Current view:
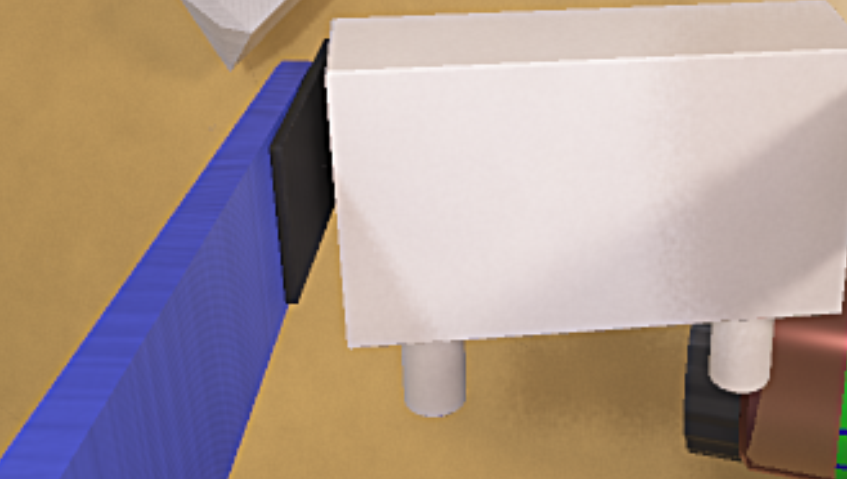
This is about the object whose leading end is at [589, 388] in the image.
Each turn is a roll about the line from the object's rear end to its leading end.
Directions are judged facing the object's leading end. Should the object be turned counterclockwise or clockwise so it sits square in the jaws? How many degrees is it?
9° counterclockwise
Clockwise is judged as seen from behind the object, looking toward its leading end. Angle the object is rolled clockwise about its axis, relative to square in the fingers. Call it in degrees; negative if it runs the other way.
-9
